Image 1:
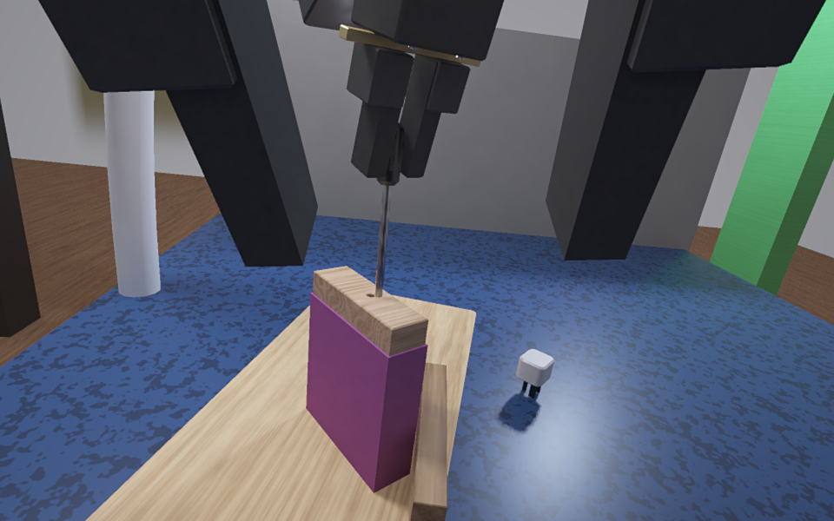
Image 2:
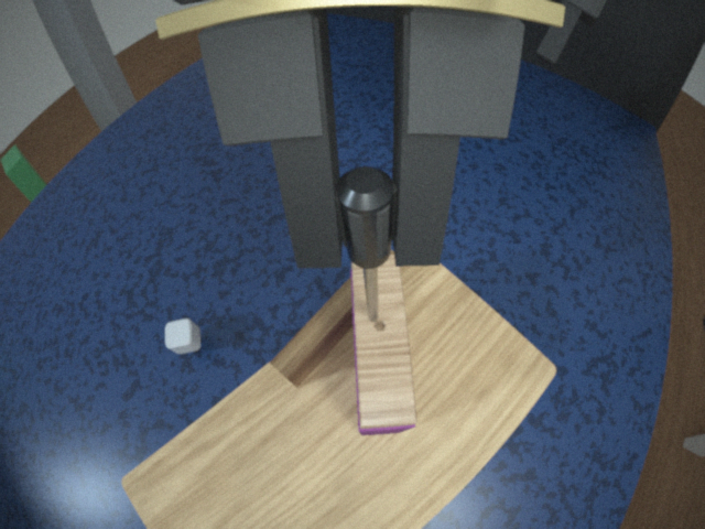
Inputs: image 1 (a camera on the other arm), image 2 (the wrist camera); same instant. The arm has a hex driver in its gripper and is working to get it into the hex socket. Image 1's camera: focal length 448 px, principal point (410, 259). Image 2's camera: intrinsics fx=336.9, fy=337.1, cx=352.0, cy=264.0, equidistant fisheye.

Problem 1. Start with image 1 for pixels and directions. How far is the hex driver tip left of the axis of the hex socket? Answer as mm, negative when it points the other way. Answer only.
-5.7
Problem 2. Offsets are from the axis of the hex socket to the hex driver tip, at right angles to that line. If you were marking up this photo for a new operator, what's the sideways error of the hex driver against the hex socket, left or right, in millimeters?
Right, 5.7 mm
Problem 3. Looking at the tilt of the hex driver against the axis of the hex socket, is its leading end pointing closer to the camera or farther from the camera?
Closer
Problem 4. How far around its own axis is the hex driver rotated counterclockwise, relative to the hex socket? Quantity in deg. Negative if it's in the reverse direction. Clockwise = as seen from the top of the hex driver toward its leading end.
-3
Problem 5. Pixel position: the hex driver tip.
(378, 296)
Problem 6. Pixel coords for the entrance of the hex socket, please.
(370, 295)
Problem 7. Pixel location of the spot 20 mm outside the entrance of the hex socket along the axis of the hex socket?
(373, 269)
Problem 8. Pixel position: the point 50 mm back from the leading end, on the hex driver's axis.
(384, 228)
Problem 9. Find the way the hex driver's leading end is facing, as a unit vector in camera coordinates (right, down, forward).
[-0.09, 0.96, 0.26]
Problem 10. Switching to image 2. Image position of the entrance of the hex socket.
(380, 325)
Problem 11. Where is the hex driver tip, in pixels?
(373, 318)
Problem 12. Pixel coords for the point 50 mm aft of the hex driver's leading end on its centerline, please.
(371, 284)
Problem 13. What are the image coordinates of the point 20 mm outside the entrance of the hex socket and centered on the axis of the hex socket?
(381, 312)
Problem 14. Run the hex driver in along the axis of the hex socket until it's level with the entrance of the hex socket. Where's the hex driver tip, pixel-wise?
(373, 318)
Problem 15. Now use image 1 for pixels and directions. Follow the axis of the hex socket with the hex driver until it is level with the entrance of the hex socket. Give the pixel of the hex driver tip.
(378, 296)
